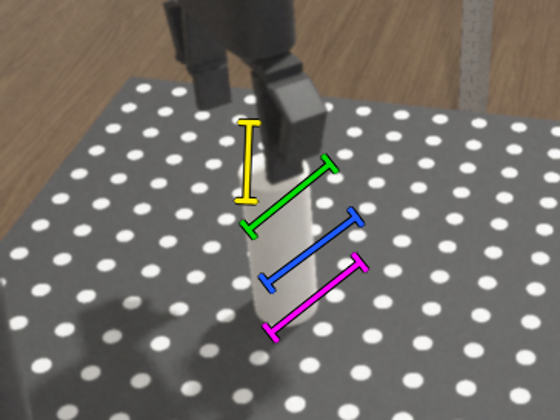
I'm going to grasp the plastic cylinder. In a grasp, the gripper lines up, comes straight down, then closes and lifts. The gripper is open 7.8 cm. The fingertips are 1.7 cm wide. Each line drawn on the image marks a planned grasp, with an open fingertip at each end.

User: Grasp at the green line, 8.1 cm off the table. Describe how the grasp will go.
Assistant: It's held firmly, and lifts cleanly.
